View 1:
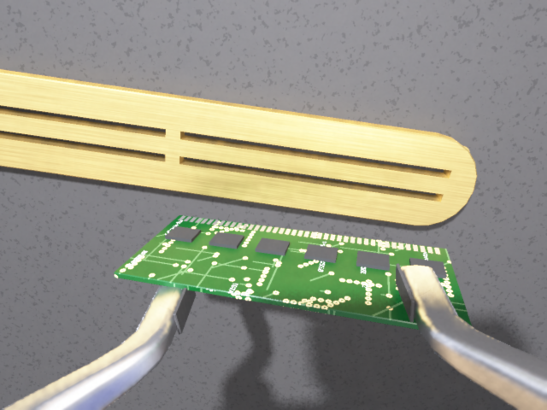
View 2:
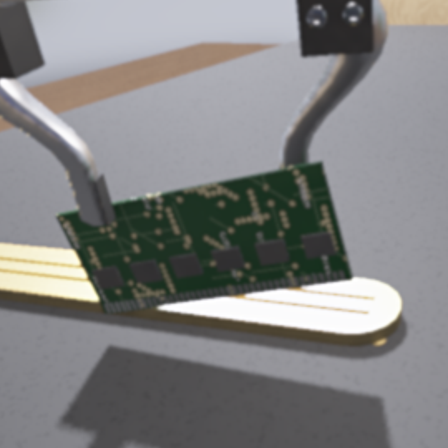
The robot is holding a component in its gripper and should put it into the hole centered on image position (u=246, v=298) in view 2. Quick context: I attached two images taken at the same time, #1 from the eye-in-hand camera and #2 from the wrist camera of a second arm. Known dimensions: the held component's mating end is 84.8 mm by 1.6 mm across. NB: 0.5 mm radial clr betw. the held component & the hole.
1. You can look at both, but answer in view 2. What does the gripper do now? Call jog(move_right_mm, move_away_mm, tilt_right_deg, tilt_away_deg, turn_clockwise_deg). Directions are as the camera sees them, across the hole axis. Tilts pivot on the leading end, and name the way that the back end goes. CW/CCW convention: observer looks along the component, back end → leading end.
jog(7.7, 12.3, 9, -6, 7)
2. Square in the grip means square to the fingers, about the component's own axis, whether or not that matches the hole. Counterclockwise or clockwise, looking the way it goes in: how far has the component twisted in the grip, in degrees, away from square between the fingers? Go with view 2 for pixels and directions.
clockwise, 8 degrees
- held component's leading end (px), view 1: [302, 232]
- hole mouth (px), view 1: [311, 179]
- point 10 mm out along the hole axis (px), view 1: [312, 191]
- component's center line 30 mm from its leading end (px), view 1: [281, 286]
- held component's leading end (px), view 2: [221, 298]
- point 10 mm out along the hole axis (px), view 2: [241, 273]
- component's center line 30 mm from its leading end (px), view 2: [186, 210]
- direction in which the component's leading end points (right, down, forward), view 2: [0.26, 0.86, 0.43]
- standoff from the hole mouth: 9.9 mm
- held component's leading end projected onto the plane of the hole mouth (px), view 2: [226, 323]
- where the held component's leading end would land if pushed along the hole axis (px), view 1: [302, 218]
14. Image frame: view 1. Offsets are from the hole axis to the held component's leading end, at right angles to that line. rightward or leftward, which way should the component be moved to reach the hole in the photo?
rightward
